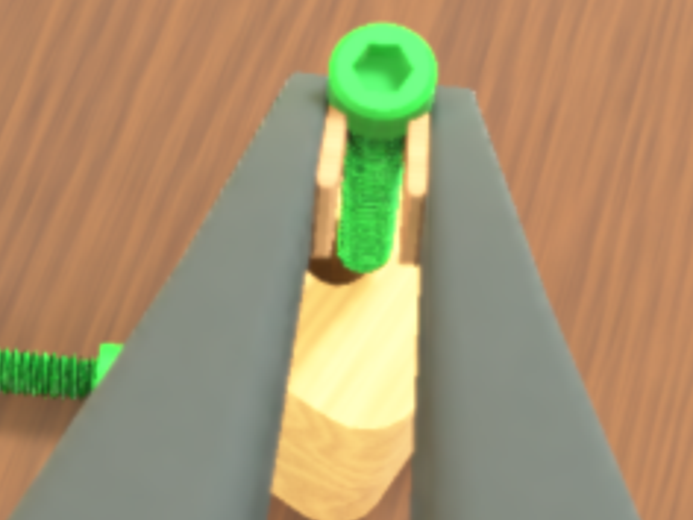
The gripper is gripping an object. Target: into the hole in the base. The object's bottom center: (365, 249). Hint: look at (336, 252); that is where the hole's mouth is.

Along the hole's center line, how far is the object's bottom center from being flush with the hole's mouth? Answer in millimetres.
2.3 mm
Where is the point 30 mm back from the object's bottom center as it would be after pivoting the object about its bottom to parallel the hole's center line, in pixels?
(404, 94)
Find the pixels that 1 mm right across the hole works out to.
11.2
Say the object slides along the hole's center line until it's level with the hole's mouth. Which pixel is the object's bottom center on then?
(362, 258)
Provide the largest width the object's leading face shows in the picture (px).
55 px
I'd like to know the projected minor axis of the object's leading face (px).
50 px
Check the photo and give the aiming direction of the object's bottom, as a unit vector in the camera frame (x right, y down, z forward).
[0.03, 0.39, 0.92]
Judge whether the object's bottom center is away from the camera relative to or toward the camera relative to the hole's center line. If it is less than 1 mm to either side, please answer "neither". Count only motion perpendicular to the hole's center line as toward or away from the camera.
neither
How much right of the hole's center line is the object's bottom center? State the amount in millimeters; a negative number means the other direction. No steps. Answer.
2.4
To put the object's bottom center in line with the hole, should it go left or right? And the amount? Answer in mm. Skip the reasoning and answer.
Left, 2.4 mm
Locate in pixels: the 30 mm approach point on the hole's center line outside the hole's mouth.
(369, 100)
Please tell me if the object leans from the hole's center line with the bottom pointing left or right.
Right
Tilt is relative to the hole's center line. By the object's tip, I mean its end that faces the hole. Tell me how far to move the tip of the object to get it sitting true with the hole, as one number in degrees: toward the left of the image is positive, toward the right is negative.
3°
